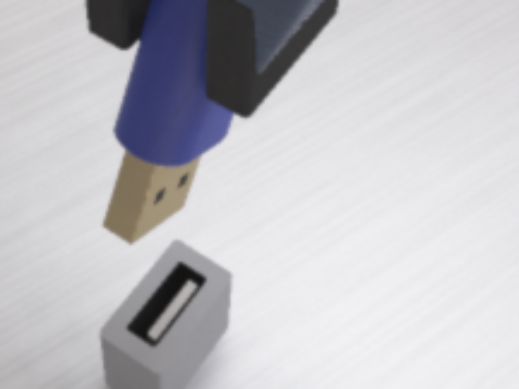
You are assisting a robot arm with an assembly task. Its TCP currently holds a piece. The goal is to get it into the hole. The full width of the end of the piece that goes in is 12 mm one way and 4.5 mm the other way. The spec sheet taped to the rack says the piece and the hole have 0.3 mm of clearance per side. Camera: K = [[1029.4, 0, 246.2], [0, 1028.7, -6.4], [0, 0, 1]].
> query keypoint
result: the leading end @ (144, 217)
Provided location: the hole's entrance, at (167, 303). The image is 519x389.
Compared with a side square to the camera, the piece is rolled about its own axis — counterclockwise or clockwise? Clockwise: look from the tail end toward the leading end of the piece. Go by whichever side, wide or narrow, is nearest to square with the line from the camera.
Clockwise
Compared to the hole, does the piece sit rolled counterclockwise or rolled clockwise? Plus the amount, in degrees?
0°
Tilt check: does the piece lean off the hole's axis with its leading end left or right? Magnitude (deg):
Left, 17°
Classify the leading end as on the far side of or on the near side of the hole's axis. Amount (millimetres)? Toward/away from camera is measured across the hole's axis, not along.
Near side, 0.2 mm
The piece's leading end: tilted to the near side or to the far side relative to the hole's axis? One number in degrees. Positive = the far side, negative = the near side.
-22
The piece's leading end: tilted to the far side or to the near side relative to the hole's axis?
Near side
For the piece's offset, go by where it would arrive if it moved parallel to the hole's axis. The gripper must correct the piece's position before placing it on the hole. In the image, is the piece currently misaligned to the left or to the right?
To the left
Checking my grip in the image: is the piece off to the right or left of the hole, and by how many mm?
Left, 2.7 mm
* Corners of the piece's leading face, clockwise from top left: (100, 227), (156, 190), (184, 208), (131, 246)
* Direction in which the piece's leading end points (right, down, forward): [-0.30, 0.89, 0.36]
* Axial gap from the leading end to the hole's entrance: 22.2 mm
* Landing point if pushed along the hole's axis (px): (147, 305)
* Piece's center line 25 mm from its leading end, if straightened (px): (138, 87)
